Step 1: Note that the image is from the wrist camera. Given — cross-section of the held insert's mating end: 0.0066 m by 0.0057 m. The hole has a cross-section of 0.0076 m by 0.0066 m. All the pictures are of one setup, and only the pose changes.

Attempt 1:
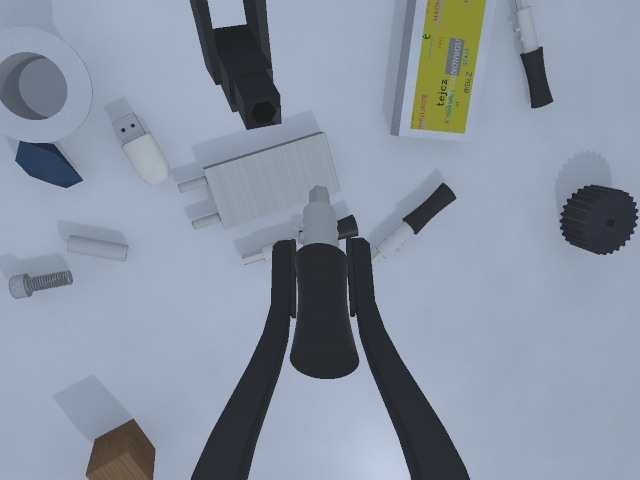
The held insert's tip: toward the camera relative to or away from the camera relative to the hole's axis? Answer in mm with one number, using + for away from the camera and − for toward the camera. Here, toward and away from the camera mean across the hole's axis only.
28.4
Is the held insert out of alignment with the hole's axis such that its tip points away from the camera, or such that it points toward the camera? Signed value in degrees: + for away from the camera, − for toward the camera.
19

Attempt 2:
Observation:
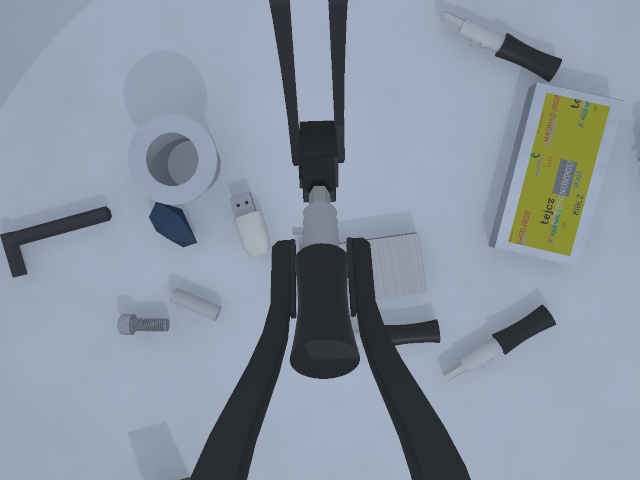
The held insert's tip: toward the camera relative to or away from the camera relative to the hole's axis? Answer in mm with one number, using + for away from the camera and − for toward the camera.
0.0
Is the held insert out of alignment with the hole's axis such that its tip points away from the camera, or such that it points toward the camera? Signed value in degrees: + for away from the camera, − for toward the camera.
0

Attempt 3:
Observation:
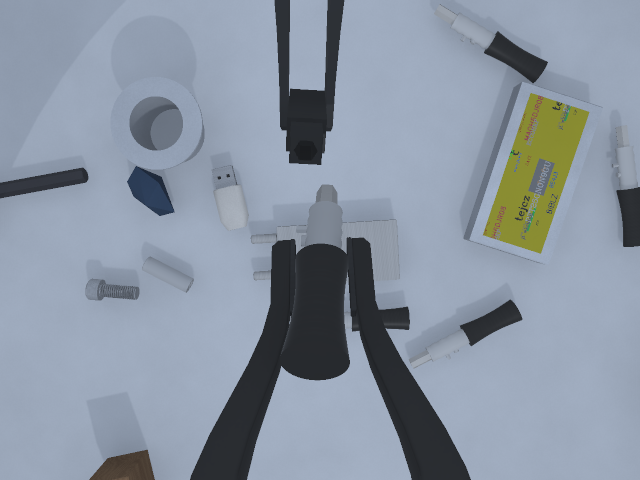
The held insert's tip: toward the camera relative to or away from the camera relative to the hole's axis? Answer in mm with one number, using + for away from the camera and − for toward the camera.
9.8
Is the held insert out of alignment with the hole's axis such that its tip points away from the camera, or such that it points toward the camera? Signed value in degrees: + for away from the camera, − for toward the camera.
-1

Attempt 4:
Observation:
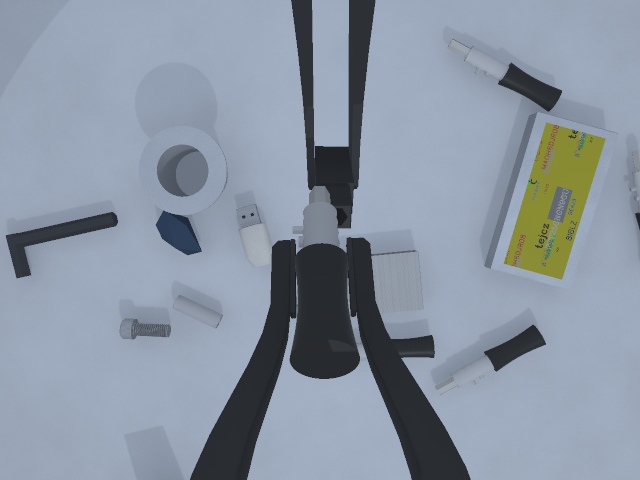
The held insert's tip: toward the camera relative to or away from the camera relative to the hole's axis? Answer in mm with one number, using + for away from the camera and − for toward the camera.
-11.8
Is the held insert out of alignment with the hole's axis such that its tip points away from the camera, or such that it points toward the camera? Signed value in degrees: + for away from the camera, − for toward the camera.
0

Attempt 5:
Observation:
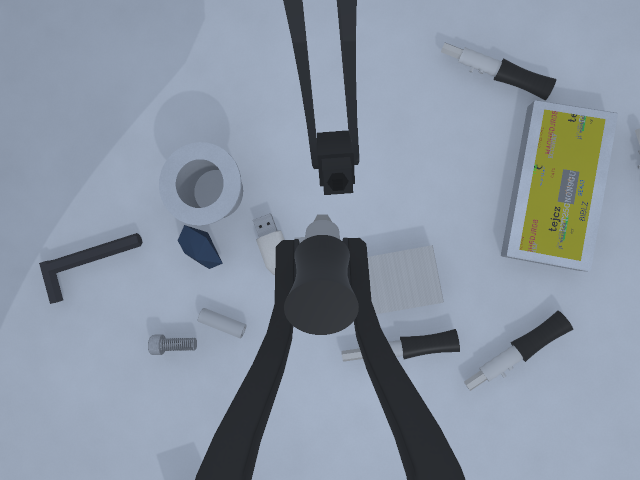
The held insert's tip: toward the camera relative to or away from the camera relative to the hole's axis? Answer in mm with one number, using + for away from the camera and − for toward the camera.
5.5
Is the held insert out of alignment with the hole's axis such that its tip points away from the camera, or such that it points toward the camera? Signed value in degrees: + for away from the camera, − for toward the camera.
12
